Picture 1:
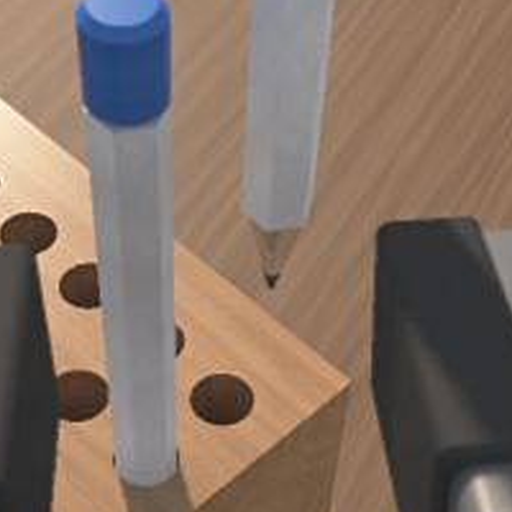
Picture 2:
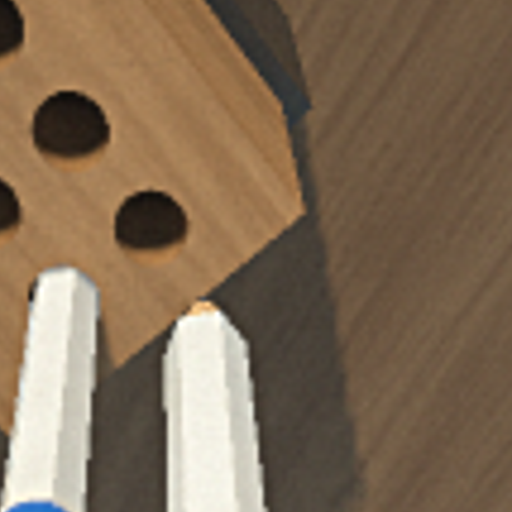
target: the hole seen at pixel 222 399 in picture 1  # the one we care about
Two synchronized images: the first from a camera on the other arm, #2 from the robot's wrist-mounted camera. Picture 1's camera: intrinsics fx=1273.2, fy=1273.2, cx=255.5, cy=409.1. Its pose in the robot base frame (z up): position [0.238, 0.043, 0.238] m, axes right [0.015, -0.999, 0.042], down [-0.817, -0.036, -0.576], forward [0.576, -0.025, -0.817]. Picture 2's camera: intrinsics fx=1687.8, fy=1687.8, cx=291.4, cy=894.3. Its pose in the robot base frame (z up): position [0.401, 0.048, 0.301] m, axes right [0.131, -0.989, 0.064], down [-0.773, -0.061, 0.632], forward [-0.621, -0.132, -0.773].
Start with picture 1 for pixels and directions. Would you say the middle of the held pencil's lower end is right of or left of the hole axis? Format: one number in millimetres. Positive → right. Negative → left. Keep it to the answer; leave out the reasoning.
5.4
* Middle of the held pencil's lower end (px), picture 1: [271, 286]
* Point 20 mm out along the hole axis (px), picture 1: [225, 302]
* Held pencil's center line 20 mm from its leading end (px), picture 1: [280, 164]
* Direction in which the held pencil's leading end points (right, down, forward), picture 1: [-0.04, 0.58, 0.82]
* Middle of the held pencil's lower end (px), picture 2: [202, 300]
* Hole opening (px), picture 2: [151, 228]
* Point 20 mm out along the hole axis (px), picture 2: [151, 289]
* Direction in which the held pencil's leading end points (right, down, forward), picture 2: [-0.06, -0.63, 0.77]
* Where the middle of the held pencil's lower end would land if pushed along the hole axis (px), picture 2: [197, 229]
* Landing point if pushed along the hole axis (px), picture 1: [262, 397]
